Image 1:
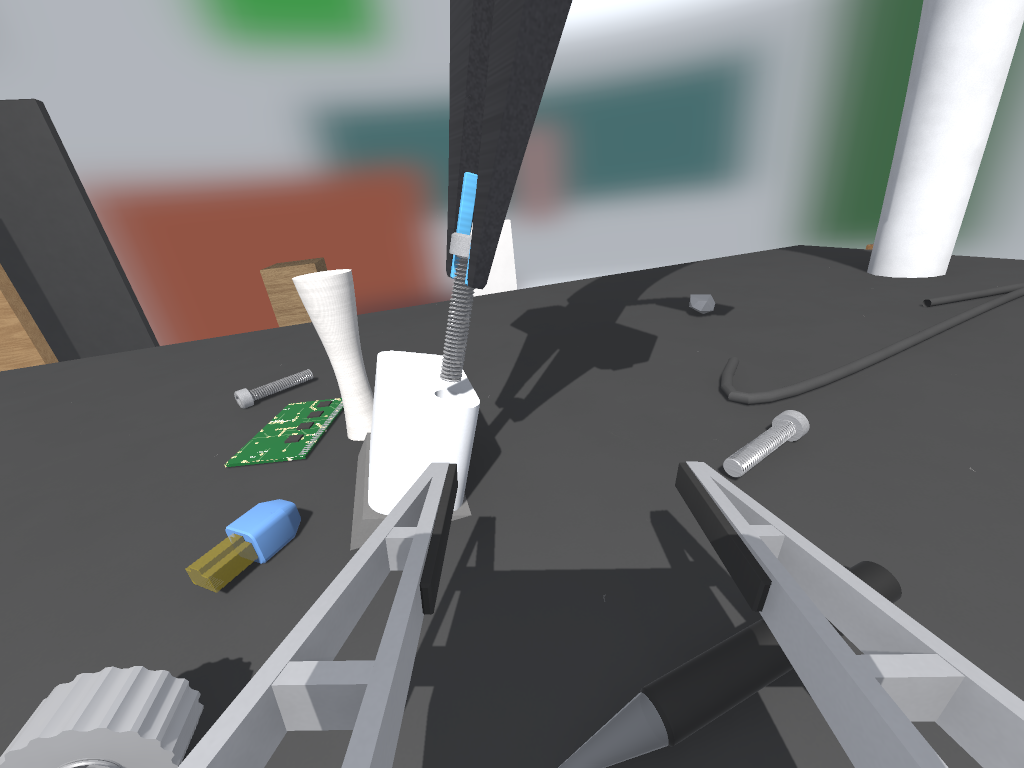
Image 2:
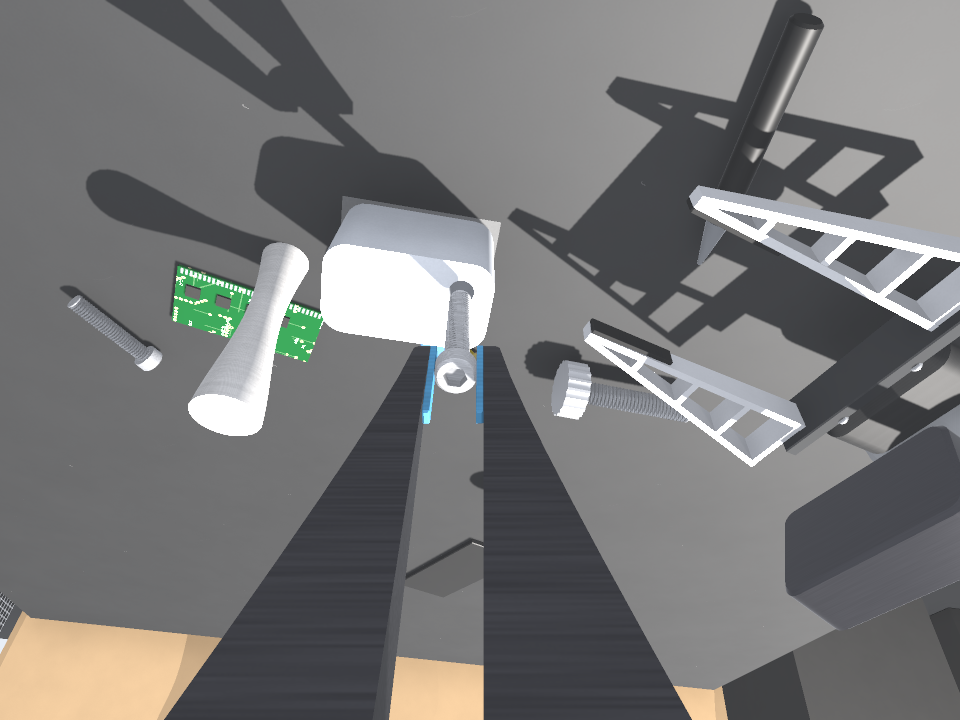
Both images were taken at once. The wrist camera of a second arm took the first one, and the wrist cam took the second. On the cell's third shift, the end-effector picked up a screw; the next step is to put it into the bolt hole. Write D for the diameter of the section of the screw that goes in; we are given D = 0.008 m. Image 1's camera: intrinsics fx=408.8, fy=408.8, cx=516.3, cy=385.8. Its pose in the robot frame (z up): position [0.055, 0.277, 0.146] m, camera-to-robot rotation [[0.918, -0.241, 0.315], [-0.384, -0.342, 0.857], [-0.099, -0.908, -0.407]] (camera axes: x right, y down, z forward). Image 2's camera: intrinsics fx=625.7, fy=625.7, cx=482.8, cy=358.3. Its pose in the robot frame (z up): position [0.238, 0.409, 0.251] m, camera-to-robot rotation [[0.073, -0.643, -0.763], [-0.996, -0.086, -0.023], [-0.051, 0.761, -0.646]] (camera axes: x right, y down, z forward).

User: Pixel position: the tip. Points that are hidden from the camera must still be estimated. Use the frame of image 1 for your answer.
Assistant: (450, 378)
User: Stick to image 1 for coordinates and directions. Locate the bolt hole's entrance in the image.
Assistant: (447, 394)
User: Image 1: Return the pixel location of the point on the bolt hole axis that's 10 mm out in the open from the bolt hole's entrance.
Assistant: (451, 368)
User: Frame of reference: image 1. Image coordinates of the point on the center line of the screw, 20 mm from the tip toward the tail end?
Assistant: (458, 324)
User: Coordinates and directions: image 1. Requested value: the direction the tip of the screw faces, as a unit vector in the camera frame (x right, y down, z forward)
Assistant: [-0.19, 0.93, 0.32]
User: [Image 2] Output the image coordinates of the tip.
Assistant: (460, 299)
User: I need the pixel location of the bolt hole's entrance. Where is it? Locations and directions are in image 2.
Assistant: (461, 292)
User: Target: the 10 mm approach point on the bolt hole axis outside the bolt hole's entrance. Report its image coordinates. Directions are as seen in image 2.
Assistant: (460, 304)
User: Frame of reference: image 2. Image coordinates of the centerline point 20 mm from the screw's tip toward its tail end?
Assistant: (458, 327)
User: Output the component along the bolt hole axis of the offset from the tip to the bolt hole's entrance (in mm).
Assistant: 6.3
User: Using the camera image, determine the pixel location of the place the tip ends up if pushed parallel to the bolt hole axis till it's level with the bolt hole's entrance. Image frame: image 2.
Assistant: (461, 291)
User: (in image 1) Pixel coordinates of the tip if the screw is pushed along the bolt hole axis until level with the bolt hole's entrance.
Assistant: (448, 394)
